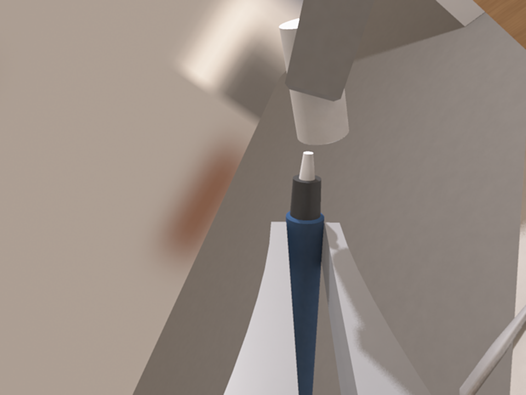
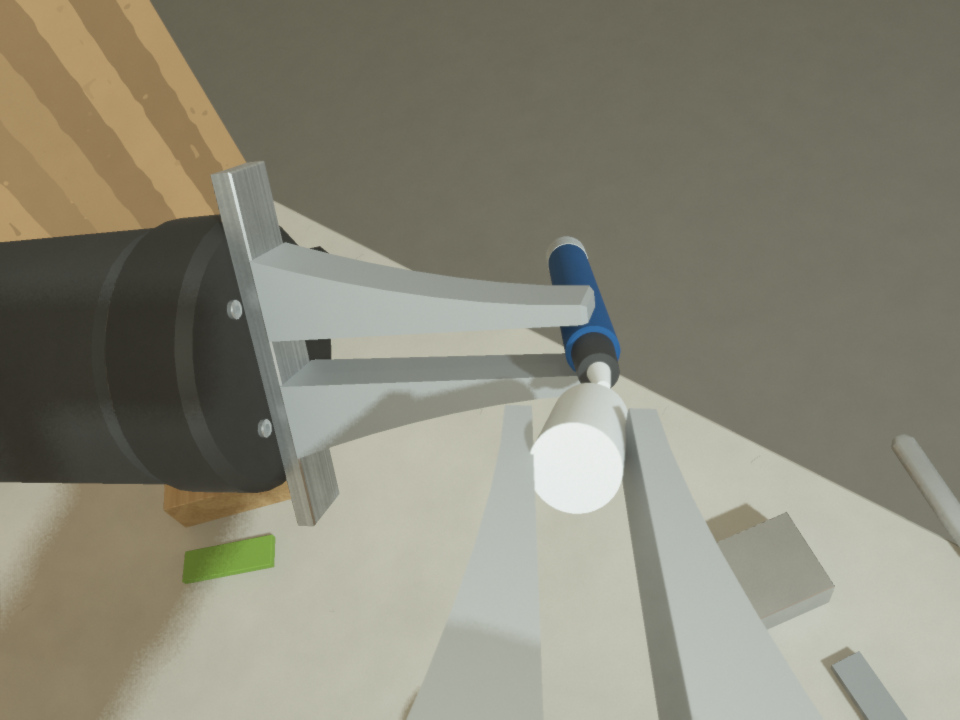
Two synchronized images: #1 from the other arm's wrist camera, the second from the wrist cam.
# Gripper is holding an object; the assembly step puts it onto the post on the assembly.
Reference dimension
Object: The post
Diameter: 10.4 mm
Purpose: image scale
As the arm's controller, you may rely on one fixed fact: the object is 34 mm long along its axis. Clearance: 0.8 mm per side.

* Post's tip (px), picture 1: (308, 152)

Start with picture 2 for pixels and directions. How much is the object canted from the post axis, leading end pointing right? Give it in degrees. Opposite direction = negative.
7

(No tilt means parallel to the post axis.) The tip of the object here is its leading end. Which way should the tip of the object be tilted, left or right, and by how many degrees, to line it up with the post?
Left, 7 degrees
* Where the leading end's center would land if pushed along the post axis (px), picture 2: (587, 406)
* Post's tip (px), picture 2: (602, 387)
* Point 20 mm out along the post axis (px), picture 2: (614, 428)
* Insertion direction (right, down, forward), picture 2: [0.03, -0.36, 0.93]

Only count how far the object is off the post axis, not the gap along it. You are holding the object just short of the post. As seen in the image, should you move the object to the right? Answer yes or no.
Yes

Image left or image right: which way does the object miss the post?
Image left
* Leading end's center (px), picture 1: (323, 134)
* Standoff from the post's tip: 6.9 mm
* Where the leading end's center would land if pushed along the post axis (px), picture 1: (321, 156)
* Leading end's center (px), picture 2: (590, 420)

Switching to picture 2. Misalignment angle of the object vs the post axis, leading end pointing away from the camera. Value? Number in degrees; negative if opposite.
13

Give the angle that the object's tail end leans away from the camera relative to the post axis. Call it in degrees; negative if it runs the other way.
-13
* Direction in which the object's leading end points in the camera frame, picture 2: [0.20, -0.17, 0.96]

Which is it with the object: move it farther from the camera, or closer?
Move it closer to the camera, 3.3 mm.
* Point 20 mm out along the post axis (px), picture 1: (311, 89)
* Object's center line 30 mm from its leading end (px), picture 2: (576, 462)

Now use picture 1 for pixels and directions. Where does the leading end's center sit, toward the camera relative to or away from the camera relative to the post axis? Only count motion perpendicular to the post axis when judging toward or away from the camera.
Toward

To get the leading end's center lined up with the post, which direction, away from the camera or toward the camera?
Away
